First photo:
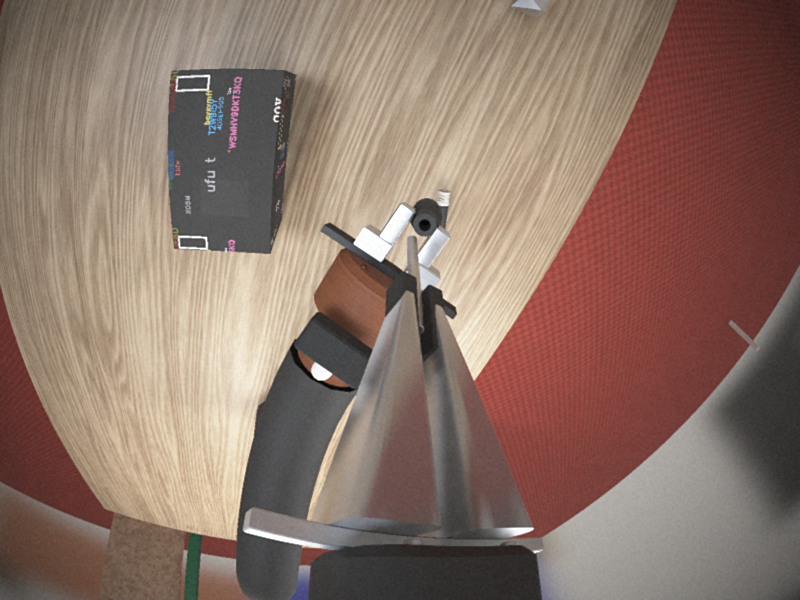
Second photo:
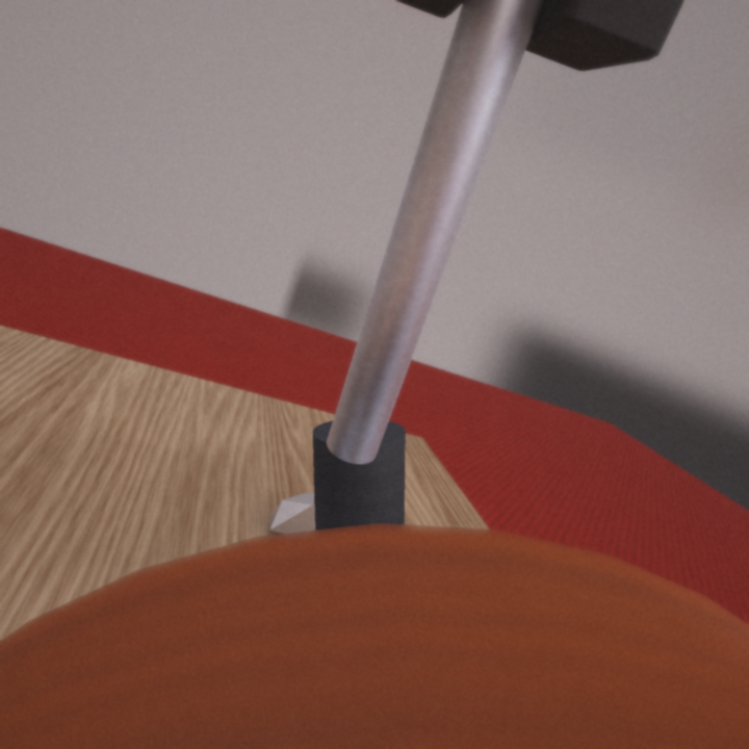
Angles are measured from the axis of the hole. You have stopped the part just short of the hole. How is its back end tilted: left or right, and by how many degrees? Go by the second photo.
Right, 16°
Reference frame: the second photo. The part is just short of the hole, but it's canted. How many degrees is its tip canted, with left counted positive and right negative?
+16°
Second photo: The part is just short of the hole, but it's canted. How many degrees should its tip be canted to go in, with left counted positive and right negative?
-16°
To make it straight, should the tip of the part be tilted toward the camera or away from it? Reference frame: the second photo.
The tip should be tilted 16° toward the camera.
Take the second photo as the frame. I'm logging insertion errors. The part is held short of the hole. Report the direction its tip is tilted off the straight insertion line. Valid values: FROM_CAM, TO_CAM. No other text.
FROM_CAM
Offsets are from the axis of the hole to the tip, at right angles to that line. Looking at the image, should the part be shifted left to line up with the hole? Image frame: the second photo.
No
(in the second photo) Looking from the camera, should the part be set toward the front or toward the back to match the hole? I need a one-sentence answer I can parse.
It should be set toward the back.
